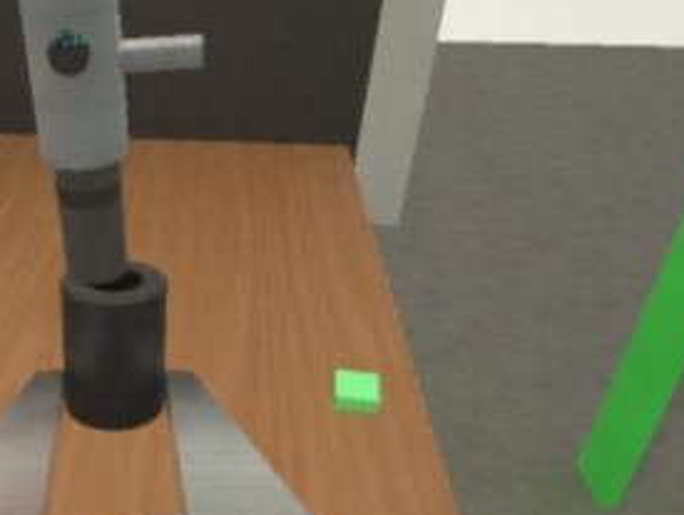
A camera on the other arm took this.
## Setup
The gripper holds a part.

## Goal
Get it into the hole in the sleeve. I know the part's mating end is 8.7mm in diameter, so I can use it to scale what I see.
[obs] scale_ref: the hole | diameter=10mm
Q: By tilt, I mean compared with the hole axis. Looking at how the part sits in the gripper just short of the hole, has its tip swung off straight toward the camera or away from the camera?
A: Its tip has swung 8° away from the camera.
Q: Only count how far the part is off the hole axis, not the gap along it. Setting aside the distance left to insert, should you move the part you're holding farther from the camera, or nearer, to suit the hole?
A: Farther
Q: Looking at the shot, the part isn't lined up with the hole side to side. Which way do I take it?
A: Right
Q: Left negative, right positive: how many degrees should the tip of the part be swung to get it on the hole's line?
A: -4°
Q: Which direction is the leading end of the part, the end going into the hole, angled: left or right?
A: right
